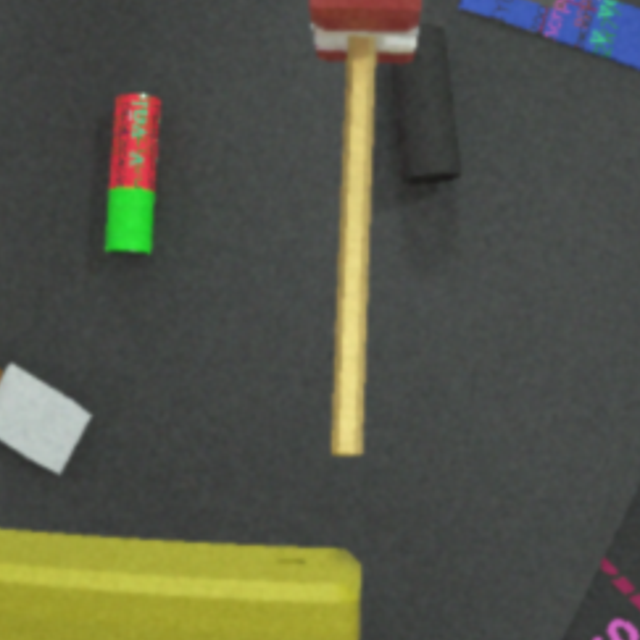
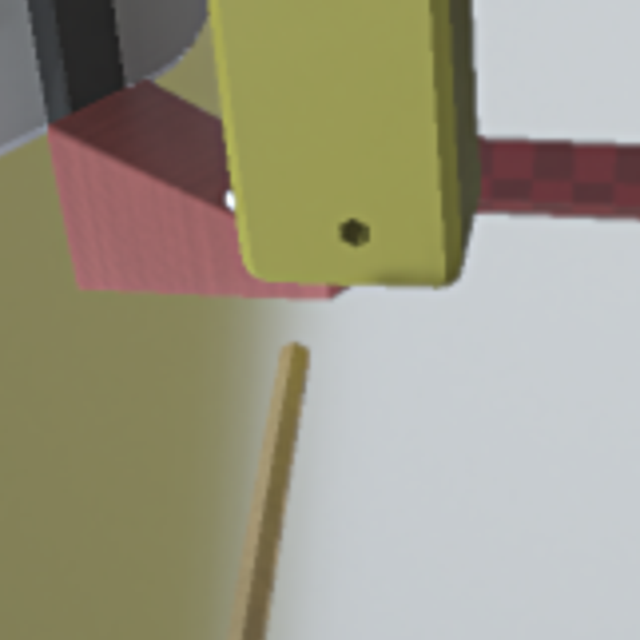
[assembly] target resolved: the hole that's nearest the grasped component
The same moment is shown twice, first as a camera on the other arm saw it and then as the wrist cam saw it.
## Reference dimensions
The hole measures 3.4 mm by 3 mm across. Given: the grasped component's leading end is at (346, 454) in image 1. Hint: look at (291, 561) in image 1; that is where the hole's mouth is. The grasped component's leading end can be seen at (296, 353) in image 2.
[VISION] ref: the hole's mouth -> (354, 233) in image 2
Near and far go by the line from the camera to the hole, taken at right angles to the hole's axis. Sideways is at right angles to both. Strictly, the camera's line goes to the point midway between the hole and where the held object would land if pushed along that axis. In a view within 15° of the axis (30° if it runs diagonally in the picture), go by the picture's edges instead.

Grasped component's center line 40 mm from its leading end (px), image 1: (360, 76)
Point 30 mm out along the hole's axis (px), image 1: (298, 275)
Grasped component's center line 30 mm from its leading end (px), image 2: (254, 590)
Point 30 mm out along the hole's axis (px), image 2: (286, 437)
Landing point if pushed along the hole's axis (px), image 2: (321, 279)
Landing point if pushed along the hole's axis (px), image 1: (343, 570)
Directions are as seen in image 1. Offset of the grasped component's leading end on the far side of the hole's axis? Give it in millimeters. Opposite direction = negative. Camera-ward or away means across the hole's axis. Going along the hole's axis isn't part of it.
-4
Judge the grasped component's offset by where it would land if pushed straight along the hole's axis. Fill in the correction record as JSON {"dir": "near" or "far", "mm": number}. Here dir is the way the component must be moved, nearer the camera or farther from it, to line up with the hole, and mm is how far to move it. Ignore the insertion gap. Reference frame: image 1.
{"dir": "far", "mm": 4}
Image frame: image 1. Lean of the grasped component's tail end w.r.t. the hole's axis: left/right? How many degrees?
Right, 1°
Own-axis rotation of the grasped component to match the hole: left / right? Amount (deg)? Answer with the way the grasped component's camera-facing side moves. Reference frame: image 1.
Unclear from this view: somewhere between 5° left and 26° right. I'd look again from closer, or from another side.
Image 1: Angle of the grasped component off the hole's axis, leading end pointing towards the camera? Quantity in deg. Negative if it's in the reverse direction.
6
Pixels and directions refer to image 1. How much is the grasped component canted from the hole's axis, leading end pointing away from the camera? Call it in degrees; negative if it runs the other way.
-6
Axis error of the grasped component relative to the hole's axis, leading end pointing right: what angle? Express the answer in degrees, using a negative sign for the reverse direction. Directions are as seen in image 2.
-5
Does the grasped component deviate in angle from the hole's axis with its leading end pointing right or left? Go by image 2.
Left
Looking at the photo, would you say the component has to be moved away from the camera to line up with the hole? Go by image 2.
No
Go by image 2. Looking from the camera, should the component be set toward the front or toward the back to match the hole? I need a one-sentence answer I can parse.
It should be set toward the front.
